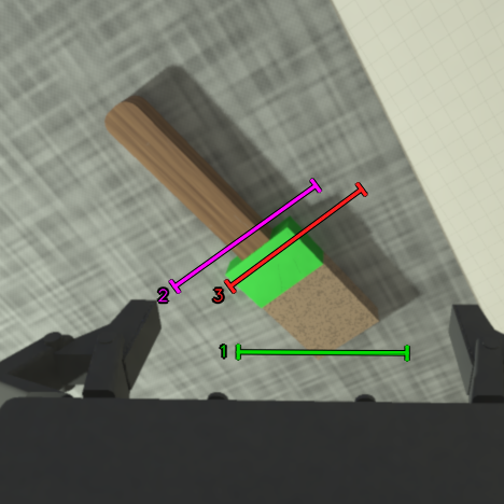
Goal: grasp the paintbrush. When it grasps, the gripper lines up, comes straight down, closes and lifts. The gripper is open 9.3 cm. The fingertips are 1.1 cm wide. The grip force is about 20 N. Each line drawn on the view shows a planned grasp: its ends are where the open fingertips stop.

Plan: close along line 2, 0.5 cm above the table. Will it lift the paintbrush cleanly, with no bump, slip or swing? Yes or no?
Yes
